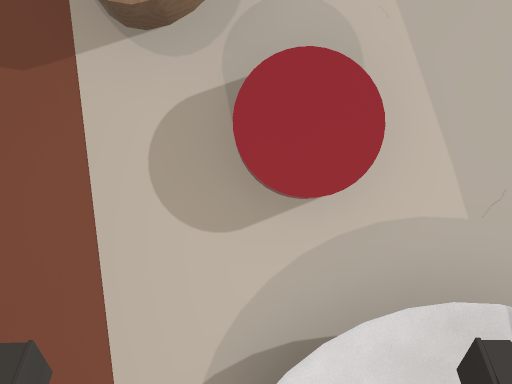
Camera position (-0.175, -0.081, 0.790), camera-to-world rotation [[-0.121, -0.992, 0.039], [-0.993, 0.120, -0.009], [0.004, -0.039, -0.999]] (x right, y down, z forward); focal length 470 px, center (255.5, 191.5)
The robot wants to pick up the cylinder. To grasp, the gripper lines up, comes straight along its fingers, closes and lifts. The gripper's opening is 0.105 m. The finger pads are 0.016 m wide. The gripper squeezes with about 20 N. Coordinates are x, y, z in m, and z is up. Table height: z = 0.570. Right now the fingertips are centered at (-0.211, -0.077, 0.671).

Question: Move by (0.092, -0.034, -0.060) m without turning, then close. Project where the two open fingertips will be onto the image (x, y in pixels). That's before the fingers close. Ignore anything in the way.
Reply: (177, 55) and (449, 54)

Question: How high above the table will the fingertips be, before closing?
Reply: 0.041 m

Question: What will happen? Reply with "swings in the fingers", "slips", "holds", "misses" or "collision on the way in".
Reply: misses

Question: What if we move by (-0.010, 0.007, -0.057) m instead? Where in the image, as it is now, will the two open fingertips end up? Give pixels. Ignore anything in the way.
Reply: (97, 336) and (381, 335)

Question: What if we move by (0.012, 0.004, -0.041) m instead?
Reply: (83, 283) and (393, 282)

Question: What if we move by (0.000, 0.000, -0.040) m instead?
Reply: (97, 319) and (412, 317)
